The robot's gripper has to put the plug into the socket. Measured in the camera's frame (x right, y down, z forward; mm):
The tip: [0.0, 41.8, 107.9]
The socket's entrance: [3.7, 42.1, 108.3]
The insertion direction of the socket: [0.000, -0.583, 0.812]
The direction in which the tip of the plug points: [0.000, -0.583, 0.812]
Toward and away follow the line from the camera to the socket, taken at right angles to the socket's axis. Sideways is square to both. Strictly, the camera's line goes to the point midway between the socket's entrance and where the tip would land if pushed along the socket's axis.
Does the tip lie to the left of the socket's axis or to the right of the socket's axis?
Left
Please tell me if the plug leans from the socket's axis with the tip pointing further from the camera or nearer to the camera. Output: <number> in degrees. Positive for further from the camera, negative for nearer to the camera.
0
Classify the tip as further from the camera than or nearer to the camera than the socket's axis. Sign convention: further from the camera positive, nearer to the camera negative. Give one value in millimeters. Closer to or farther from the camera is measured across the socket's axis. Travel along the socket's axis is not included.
-0.6
